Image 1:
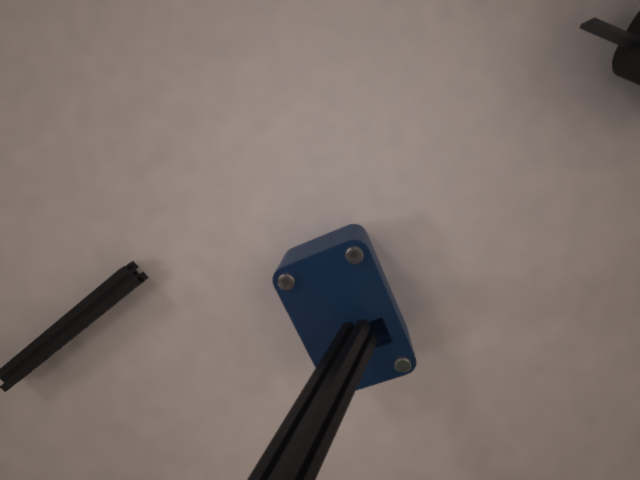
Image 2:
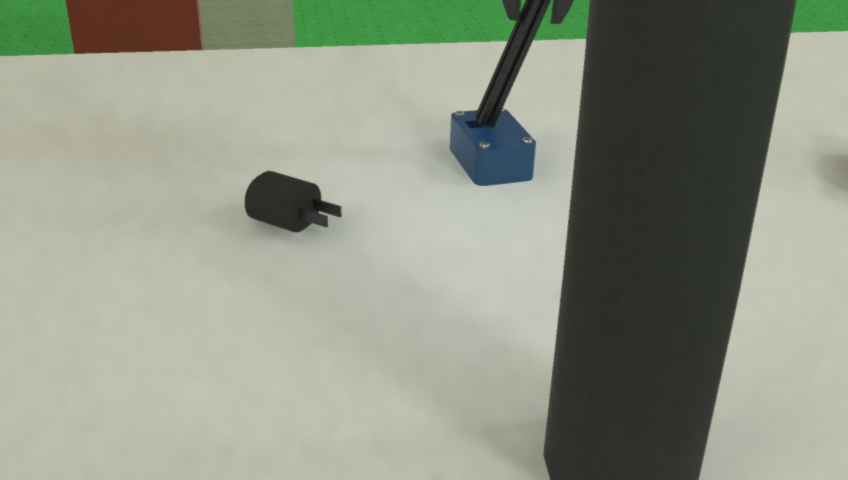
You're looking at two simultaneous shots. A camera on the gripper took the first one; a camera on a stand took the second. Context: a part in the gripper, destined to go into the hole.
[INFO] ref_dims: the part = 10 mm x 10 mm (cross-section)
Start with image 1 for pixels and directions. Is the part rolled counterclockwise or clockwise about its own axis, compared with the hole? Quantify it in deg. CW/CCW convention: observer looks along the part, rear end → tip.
Counterclockwise, 2°
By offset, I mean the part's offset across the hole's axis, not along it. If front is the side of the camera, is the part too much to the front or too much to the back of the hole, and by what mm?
Too much to the front, 3 mm.
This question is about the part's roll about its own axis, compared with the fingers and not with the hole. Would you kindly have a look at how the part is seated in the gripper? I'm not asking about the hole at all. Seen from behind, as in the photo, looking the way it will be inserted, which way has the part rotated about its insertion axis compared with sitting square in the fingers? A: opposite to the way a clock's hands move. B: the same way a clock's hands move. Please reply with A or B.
A
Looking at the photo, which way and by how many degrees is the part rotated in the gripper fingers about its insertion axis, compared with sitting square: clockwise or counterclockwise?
counterclockwise, 27°
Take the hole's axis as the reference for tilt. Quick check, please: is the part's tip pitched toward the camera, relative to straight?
Yes
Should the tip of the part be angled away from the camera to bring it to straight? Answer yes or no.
yes
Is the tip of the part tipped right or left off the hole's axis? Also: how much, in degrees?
Right, 20°
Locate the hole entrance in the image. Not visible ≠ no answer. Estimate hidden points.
(373, 334)
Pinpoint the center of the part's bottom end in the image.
(360, 332)
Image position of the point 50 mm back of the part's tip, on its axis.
(297, 450)
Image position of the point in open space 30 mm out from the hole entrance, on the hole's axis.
(378, 388)
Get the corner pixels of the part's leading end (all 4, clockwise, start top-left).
(343, 323), (366, 318), (377, 341), (354, 344)
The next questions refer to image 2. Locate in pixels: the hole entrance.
(475, 124)
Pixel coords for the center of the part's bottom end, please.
(484, 122)
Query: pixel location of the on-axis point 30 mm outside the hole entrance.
(478, 77)
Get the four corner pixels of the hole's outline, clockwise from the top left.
(464, 121), (481, 119), (487, 126), (470, 128)
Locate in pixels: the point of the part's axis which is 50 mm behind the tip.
(517, 46)
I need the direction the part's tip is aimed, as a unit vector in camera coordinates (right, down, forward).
[-0.37, 0.85, 0.38]
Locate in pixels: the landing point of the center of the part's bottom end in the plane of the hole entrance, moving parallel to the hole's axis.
(483, 126)
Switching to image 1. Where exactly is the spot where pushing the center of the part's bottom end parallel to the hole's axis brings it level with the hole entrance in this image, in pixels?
(360, 328)
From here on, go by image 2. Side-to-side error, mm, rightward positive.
5 mm
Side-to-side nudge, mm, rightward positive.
-5 mm
